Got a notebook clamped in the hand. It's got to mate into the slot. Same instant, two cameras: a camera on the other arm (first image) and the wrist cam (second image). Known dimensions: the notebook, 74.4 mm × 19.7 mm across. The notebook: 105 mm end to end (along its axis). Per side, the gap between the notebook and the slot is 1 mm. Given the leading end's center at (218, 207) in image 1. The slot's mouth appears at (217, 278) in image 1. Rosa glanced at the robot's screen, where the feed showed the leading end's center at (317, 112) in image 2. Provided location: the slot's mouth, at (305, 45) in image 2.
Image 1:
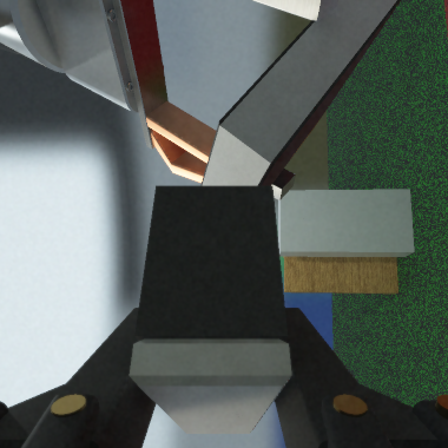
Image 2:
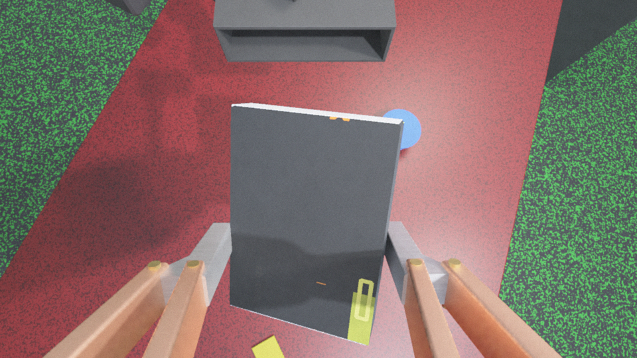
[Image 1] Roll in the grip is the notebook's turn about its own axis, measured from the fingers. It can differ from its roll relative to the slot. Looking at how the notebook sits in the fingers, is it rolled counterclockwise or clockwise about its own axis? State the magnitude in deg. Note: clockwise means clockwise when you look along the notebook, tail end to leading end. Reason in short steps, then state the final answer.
Across its leading end, its midline runs from (199, 193) to (236, 220)
Square in the fingers, that would run from (199, 198) to (237, 217)
So it's rolled about 18° counterclockwise
=> Counterclockwise, 18°

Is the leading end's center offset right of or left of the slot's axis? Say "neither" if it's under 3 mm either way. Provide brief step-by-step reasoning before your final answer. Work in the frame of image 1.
Leading end at (218, 207), slot at (217, 278)
Gap along the axis ≈ 34.8 mm
Pushed straight in, it lands at (217, 286)
Its miss has a component of 0.1 px left
Scale that way ≈ 3.05 px/mm
Offset = 0.1 / 3.05 = 0.0 mm
=> neither

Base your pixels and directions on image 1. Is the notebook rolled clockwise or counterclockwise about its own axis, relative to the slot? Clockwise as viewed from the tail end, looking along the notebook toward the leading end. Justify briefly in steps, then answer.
Across its leading end, its midline runs from (199, 193) to (236, 220)
Matched to the slot, that would run from (199, 197) to (237, 217)
So it's rolled about 17° counterclockwise
=> Counterclockwise

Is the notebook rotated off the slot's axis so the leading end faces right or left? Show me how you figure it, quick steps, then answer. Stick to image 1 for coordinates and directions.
Leading end at (218, 207)
50 mm back along its center line: (281, 129)
If it were straight, that would be at (219, 125)
The difference has a component of 60.4 px right
At about 2.22 px/mm, that's 60.4 / 2.22 = 27.2 mm
Its tail end leans asin(27.2 / 50) = 33° that way, so its leading end points left
=> Left

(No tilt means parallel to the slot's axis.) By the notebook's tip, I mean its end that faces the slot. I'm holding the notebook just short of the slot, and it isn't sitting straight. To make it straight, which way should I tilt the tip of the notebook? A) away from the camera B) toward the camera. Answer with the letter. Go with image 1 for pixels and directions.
B

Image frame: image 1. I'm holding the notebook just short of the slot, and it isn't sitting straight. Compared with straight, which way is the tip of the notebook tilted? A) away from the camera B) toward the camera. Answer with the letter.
A

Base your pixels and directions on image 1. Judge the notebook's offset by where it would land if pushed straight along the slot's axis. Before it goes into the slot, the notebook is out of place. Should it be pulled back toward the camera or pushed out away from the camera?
Pulled back

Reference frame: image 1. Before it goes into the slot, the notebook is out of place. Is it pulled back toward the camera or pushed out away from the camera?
Pushed out

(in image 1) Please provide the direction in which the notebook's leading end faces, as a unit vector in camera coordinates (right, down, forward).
[-0.55, 0.77, -0.34]

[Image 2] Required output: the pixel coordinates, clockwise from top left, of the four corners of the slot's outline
(218, 29), (391, 29), (382, 60), (230, 60)

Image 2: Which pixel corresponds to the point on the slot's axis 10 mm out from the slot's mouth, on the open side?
(305, 64)

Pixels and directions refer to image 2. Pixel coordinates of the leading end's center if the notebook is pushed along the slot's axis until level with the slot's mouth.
(316, 45)

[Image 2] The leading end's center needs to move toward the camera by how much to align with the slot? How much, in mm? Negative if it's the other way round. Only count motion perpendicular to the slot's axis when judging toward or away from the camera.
-0.2

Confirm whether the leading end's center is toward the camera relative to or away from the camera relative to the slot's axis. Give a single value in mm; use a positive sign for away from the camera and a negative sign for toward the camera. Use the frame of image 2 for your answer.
-0.2
